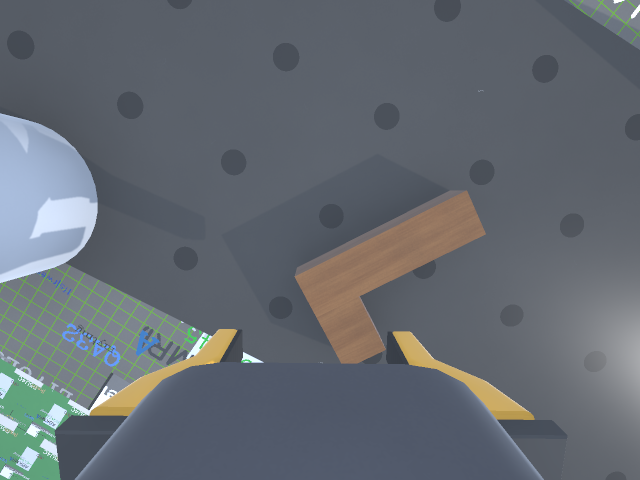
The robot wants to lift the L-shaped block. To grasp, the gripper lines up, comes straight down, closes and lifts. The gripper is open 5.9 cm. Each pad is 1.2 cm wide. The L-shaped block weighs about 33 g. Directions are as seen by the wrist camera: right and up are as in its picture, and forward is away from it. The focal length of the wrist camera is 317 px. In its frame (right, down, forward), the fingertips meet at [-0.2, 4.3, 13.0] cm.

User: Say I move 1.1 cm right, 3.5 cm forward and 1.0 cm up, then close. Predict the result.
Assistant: It's held firmly, and lifts cleanly.

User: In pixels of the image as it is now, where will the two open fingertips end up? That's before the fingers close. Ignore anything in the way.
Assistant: [281, 302] and [394, 304]

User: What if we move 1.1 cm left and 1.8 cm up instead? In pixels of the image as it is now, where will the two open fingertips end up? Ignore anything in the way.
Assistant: [217, 300] and [360, 302]

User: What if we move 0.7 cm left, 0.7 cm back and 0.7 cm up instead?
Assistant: [221, 331] and [373, 333]
